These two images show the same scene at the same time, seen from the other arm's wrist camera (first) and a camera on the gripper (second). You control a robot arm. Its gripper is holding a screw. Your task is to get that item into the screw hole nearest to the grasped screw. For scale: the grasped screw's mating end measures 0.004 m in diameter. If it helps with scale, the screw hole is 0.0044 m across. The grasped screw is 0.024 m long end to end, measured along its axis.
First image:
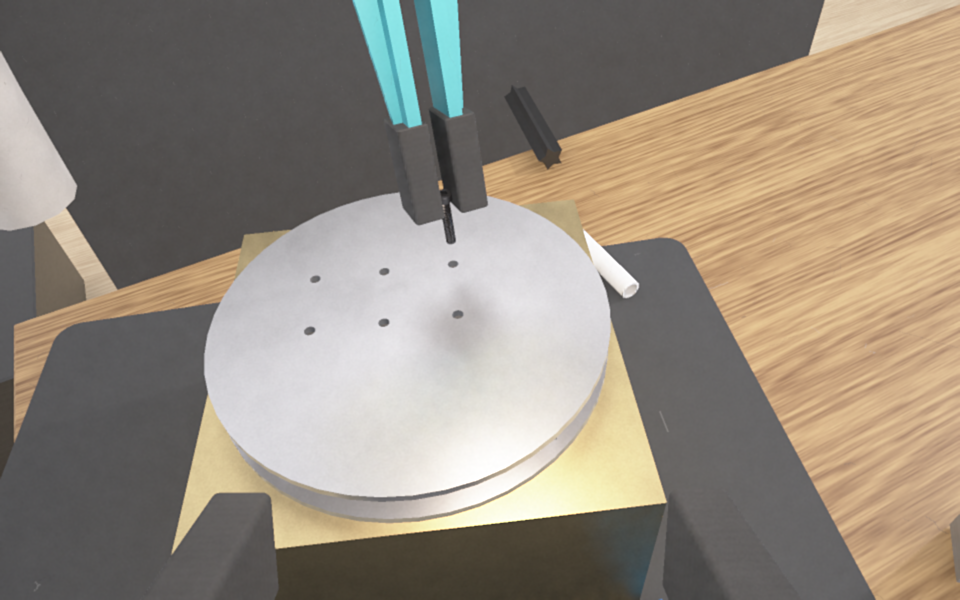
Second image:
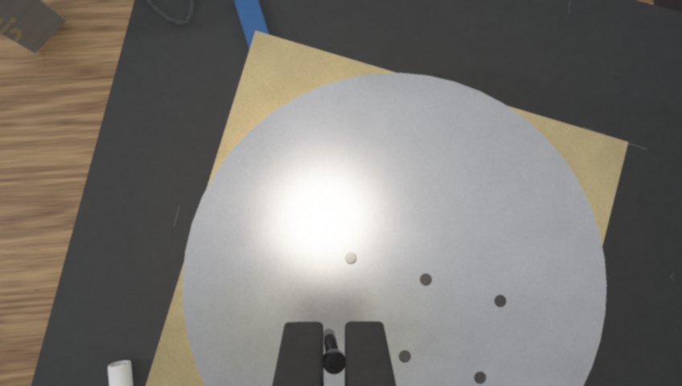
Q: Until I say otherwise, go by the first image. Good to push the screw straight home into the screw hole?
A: Not yet. Swing the screw's tail end 2° to the right, pivoting on its tip. Shift the screw 0.20 cm further from the camera. Then push it straight in.

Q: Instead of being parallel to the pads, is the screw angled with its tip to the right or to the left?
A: right

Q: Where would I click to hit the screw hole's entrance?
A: [453, 264]

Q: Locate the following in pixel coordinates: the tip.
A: [451, 241]

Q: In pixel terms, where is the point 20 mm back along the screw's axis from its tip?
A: [444, 201]

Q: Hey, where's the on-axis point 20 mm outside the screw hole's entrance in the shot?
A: [448, 226]

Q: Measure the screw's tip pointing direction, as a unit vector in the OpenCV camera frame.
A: [0.10, 0.69, 0.72]

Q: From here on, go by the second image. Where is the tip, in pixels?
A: [329, 339]

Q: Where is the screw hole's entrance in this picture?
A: [328, 334]

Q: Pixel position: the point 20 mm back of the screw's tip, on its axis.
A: [333, 359]

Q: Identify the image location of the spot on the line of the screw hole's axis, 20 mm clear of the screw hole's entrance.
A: [329, 351]

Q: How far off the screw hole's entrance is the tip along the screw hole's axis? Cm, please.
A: 1.40 cm

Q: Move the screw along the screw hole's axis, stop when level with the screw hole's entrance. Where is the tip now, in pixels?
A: [329, 329]

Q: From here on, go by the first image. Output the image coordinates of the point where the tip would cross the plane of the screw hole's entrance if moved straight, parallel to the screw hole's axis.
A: [454, 267]
